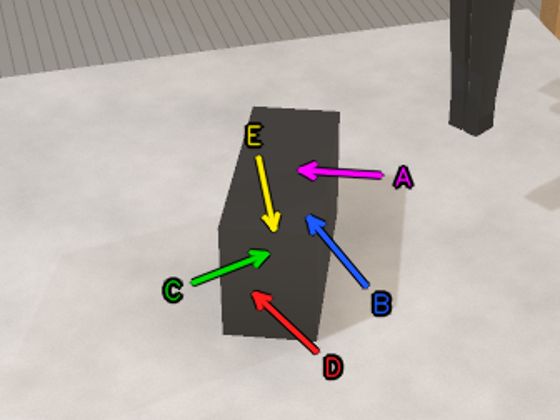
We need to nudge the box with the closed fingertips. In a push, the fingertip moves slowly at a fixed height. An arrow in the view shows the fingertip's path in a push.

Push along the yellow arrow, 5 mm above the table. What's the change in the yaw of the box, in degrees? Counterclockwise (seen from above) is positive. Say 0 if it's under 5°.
0
